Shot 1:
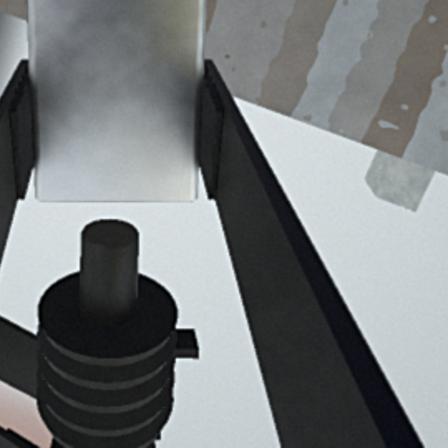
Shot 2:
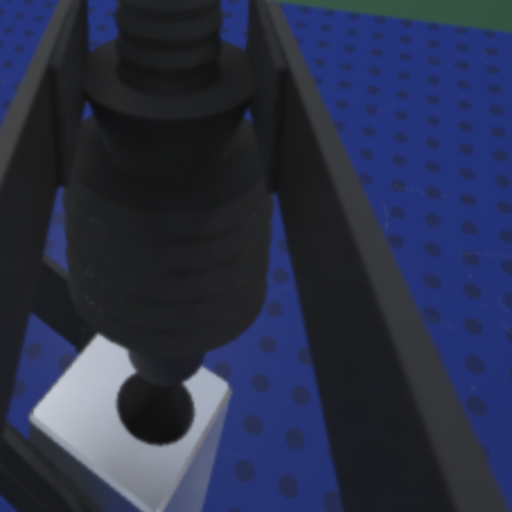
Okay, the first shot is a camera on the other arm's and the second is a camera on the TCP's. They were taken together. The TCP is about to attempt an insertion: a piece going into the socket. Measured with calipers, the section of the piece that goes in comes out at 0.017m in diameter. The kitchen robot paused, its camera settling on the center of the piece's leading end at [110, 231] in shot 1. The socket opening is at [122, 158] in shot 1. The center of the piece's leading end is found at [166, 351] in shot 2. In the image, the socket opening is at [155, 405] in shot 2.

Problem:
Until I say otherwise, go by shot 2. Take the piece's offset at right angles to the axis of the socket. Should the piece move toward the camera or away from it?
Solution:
away

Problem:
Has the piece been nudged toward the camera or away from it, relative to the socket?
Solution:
Toward it

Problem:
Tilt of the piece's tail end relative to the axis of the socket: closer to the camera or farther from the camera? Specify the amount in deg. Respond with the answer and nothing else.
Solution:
1 deg farther

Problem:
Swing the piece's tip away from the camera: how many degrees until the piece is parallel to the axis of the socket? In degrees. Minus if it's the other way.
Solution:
1

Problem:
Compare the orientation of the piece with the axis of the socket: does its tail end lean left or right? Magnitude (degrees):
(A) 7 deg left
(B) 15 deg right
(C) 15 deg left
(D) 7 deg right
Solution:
A

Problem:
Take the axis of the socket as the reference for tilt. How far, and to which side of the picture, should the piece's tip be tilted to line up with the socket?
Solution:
7° to the left

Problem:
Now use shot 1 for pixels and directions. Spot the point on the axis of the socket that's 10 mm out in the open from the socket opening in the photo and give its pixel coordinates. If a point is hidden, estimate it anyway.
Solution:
[122, 191]

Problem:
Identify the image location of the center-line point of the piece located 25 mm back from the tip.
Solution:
[107, 311]

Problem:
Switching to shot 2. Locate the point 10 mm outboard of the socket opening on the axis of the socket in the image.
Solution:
[160, 377]

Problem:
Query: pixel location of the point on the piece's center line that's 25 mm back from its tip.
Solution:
[166, 264]

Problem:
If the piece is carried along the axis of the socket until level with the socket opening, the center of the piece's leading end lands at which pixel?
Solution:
[153, 421]

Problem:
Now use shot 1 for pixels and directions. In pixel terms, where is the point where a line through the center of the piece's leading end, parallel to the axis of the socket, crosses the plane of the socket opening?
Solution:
[110, 155]
